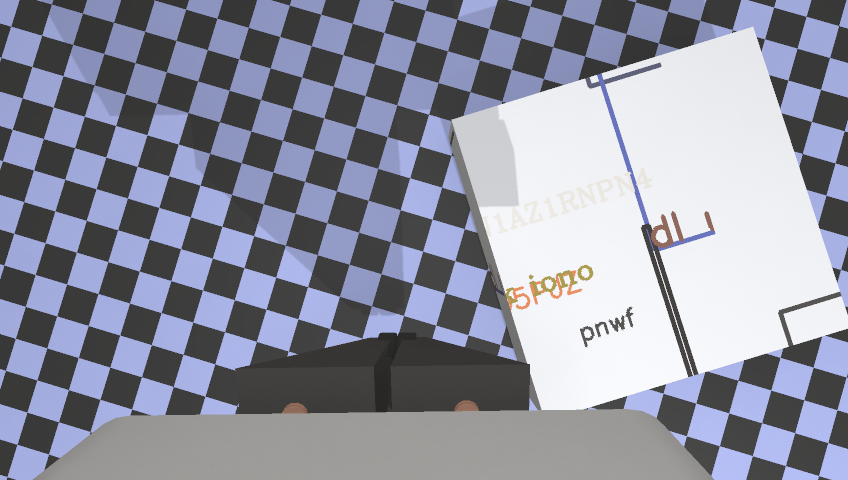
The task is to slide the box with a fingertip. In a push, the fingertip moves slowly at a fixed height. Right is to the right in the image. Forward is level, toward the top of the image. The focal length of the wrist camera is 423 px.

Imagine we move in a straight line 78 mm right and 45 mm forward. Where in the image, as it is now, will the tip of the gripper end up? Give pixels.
[647, 214]

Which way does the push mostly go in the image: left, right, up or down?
right

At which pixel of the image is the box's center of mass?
[632, 224]

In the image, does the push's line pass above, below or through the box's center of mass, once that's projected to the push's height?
Through it

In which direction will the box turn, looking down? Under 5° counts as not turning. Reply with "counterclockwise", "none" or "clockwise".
none

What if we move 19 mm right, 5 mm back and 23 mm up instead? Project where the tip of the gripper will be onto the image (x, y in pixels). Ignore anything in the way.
[465, 398]
